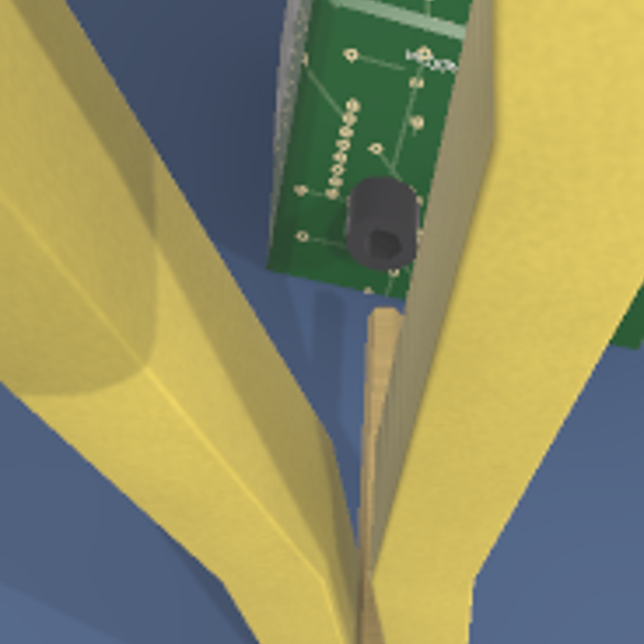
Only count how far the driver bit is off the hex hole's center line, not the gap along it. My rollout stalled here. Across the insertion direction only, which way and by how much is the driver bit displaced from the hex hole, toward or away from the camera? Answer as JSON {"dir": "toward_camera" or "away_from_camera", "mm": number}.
{"dir": "toward_camera", "mm": 1.2}
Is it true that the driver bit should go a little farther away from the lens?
Yes
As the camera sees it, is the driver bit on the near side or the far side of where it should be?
the near side
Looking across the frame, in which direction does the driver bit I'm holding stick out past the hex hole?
To the right.
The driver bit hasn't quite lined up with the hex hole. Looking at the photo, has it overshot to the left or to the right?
It has overshot to the right.
